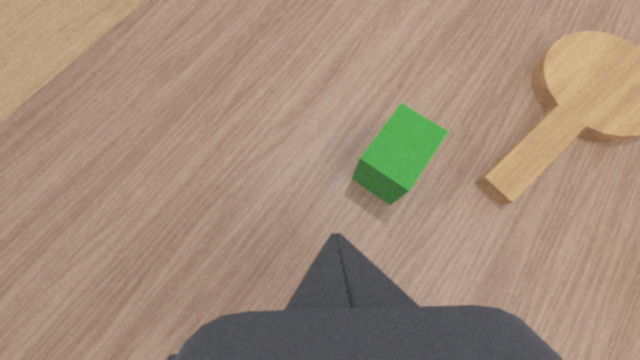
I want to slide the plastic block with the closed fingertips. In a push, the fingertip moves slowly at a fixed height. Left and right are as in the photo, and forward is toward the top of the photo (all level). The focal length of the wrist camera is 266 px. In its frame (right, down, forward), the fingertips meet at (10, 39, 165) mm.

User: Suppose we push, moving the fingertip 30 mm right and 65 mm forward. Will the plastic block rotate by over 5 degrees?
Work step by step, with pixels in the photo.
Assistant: The push goes from (335, 242) to (377, 145).
In the photo, it goes mostly up.
The center of mass is at (394, 157). Projected to the push's height, it's at (400, 149).
The push's line passes left of the center of mass.
Pushing up, left of the center of mass, turns it clockwise.
Answer: Yes.

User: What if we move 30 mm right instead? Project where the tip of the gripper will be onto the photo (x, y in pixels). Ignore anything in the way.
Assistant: (383, 242)

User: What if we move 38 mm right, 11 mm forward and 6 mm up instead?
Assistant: (397, 224)

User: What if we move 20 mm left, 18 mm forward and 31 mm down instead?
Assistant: (306, 220)

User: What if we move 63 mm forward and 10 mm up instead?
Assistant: (335, 142)

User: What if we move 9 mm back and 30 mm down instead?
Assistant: (333, 257)

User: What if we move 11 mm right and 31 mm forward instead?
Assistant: (352, 193)

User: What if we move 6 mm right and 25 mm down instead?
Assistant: (342, 244)
